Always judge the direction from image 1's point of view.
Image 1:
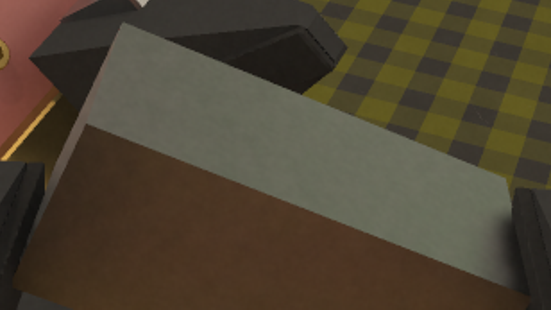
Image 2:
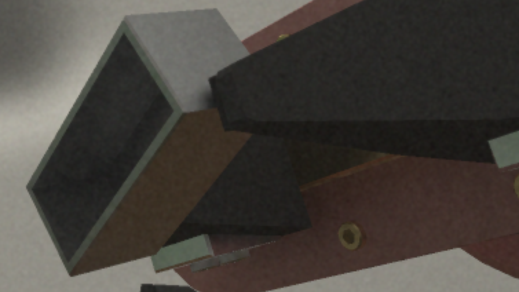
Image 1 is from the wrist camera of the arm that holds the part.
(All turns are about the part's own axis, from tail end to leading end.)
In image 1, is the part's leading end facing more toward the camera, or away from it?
Away
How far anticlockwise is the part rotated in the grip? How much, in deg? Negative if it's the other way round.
-21.4
